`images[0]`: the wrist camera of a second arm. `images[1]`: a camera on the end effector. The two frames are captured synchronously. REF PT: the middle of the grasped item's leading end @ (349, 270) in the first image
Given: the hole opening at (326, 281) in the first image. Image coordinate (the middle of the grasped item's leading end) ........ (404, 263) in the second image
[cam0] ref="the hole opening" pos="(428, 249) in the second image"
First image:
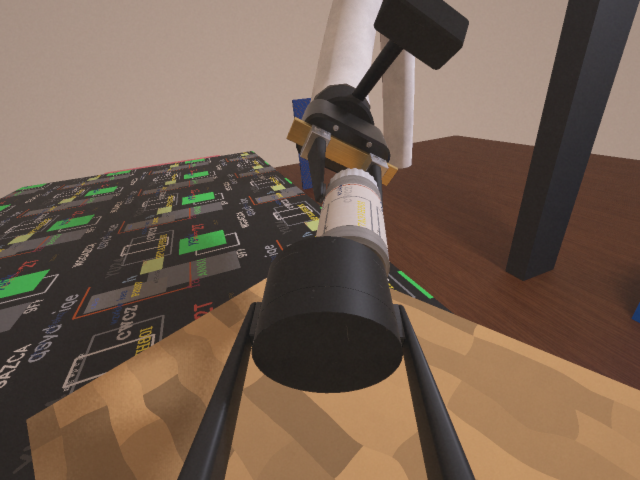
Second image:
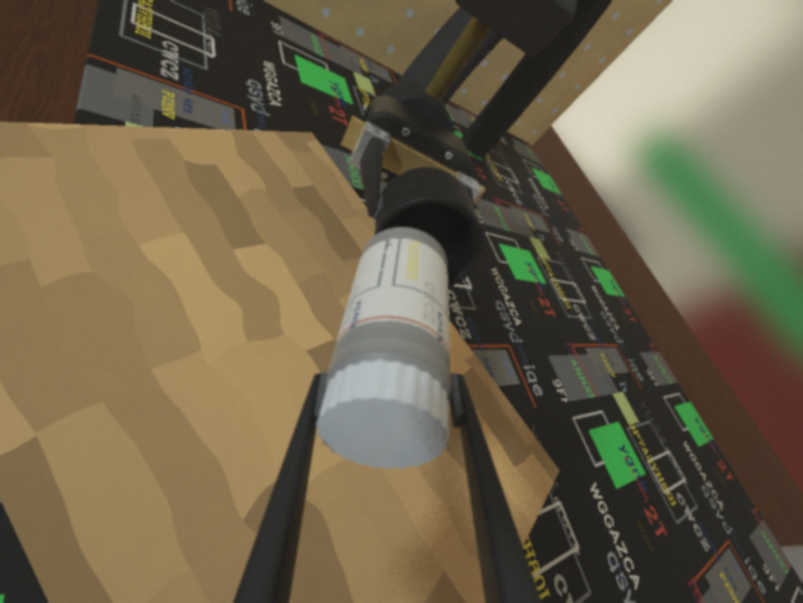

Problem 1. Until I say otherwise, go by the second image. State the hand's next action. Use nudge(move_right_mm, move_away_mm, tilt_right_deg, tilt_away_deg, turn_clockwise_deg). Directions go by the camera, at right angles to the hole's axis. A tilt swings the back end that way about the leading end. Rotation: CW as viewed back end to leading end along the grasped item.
nudge(12.1, 2.1, 6, 0, 0)
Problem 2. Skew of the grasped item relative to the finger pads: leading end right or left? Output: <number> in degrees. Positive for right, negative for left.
6
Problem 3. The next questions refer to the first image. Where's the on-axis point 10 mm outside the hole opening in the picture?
(327, 266)
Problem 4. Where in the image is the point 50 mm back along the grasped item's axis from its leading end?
(351, 217)
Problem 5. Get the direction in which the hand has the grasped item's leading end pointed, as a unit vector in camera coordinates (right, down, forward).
[-0.10, 0.58, -0.81]
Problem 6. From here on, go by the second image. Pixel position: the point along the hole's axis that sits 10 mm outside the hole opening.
(430, 261)
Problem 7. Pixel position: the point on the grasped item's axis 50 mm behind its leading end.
(393, 344)
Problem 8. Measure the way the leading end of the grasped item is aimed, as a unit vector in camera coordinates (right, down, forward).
[0.08, -0.65, 0.76]
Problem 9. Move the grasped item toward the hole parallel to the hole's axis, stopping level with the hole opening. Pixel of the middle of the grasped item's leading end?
(403, 248)
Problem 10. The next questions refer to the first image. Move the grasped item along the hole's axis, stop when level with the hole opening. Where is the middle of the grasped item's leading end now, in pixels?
(351, 289)
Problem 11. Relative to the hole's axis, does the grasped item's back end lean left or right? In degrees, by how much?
Right, 5°
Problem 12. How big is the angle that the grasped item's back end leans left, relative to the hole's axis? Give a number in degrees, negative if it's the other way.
-5
